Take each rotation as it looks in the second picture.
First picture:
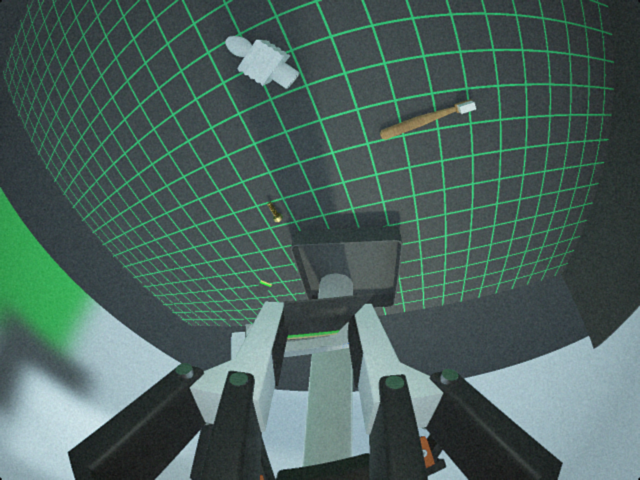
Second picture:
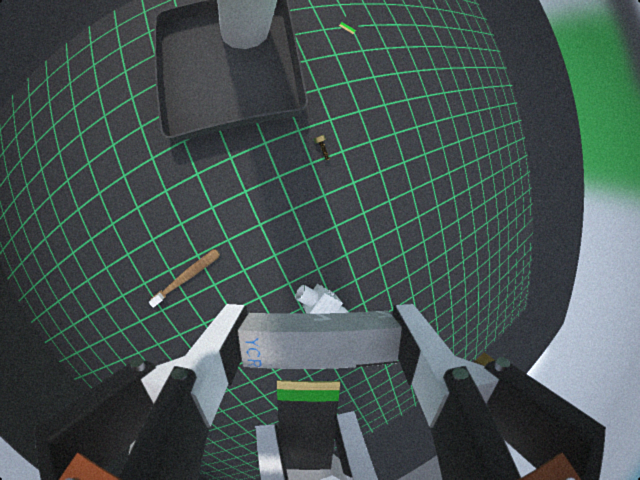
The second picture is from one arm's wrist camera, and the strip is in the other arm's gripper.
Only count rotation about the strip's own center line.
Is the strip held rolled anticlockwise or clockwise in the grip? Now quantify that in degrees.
9° clockwise

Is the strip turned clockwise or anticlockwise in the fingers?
clockwise
